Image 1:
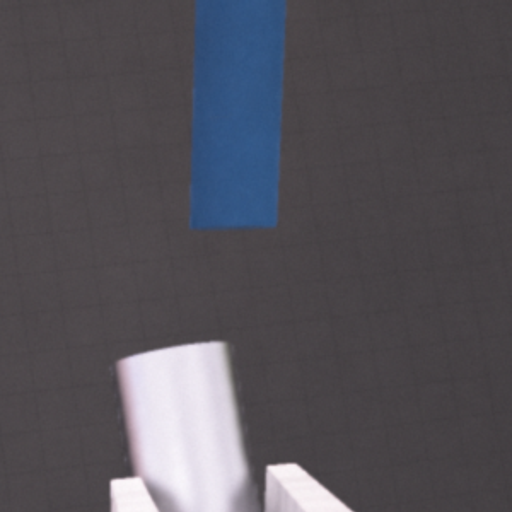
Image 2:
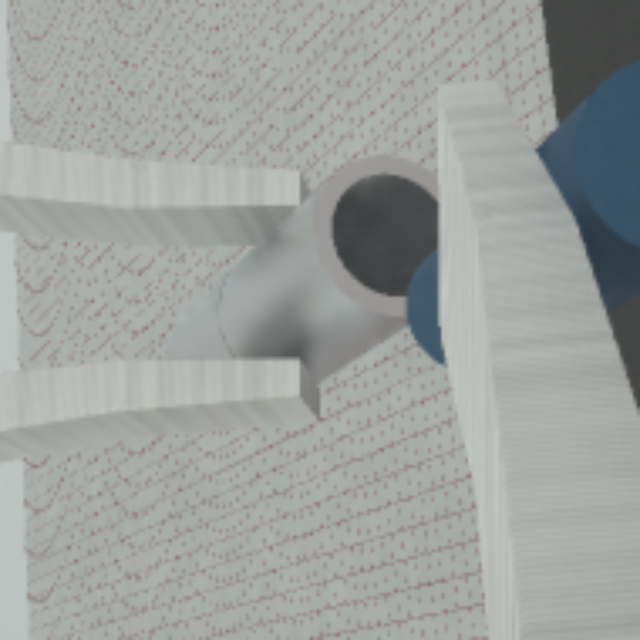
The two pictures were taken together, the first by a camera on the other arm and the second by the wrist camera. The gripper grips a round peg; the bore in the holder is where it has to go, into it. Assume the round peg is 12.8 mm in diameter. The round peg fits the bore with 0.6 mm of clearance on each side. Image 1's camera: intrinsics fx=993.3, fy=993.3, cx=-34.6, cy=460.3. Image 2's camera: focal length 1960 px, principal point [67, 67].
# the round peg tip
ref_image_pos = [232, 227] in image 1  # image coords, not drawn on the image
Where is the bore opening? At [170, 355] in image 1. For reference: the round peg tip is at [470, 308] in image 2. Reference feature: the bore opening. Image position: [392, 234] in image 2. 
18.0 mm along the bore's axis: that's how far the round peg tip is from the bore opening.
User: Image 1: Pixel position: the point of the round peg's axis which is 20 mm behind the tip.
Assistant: [237, 89]

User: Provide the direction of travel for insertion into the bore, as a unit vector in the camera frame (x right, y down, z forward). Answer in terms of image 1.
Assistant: [0.15, 0.99, -0.05]

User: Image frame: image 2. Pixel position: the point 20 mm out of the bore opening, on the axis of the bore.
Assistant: [463, 179]

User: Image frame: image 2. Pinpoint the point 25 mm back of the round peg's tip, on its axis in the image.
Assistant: [520, 271]

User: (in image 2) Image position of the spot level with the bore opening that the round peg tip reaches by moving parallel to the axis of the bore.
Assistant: [404, 349]

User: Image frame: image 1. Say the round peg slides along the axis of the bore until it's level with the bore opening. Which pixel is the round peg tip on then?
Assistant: [252, 344]

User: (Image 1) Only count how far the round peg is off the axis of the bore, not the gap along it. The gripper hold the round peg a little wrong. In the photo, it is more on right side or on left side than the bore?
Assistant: Right side

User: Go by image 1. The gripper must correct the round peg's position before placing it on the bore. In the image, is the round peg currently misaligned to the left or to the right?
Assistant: To the right

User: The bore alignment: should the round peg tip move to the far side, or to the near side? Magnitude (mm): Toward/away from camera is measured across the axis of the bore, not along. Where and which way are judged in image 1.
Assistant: 4.4 mm to the near side

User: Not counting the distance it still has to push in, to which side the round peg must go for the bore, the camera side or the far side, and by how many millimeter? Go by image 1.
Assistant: To the camera side, 4.4 mm.

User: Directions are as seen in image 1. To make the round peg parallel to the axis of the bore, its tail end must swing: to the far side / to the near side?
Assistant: Far side

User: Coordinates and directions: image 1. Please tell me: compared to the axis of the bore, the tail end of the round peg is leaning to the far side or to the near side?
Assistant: Near side

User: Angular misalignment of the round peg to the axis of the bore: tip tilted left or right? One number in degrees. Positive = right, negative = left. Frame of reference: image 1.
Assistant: -11

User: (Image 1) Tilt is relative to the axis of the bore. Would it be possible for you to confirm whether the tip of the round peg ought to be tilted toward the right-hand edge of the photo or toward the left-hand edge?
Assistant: It ought to be tilted toward the right-hand edge.

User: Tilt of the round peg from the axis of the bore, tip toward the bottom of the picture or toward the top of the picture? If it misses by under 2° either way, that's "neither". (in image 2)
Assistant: Up

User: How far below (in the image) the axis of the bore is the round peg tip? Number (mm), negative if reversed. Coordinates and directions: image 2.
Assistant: 12.7

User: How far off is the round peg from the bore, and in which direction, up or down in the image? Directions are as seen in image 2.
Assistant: 12.7 mm down
